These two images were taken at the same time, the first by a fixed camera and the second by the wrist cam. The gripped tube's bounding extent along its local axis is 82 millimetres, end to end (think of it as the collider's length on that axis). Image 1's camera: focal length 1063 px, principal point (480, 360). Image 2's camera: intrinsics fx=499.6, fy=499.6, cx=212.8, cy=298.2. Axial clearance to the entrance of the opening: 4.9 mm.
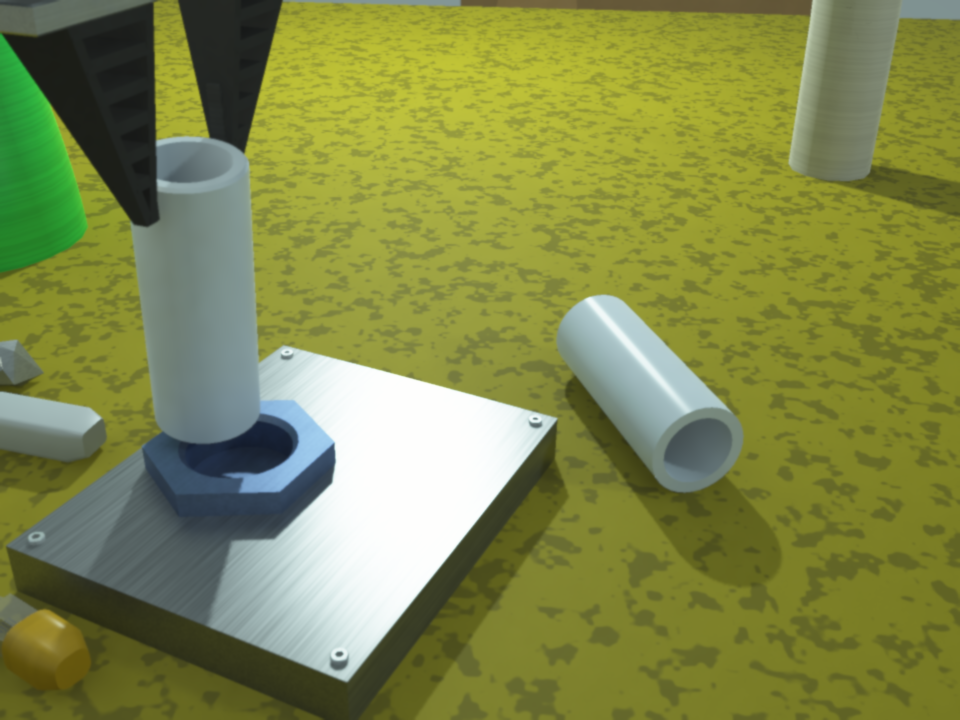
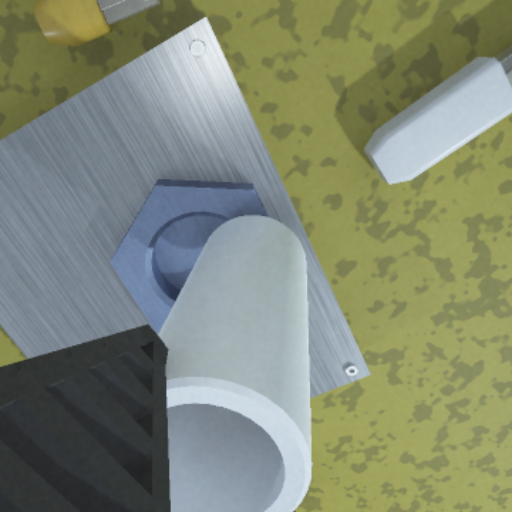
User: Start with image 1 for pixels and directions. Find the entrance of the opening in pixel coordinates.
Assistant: (239, 443)
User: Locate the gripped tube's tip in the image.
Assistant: (208, 409)
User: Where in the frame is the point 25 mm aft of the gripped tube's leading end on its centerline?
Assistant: (202, 342)
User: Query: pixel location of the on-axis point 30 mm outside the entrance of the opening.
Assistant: (229, 354)
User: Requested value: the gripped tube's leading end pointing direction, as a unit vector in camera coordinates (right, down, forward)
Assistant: [-0.09, 0.80, 0.59]
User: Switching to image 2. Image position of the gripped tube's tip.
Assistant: (253, 266)
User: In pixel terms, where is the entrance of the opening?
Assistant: (201, 266)
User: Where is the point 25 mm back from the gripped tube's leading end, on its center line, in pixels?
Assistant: (244, 302)
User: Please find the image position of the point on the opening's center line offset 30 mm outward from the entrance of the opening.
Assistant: (198, 313)
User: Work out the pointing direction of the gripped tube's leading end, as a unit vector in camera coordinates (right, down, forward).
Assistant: [0.16, -0.42, 0.89]
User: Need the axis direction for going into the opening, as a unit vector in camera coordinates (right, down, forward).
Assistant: [0.01, -0.45, 0.89]
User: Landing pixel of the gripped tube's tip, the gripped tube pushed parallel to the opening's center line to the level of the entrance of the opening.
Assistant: (252, 259)
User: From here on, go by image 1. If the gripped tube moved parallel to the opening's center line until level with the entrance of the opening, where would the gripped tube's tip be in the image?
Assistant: (209, 423)
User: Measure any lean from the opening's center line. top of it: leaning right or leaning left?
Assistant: right
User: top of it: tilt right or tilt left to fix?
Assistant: left
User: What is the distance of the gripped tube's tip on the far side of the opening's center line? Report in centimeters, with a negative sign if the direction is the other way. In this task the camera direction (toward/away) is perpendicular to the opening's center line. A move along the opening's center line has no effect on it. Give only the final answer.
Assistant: 1.35
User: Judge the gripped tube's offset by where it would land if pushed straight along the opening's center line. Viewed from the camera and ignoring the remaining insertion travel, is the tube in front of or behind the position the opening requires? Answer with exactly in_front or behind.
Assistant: behind
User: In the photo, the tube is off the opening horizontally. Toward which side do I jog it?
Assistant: The right side
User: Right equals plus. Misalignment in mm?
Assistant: -7.7 mm
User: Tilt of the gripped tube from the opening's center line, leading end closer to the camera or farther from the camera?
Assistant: Farther
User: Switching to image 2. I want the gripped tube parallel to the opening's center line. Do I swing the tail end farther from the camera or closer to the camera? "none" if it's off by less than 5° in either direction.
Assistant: none
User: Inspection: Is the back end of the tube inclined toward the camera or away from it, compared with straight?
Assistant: The back end is inclined 1.7° toward the camera.
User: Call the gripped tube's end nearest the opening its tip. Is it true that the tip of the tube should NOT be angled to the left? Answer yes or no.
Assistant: no
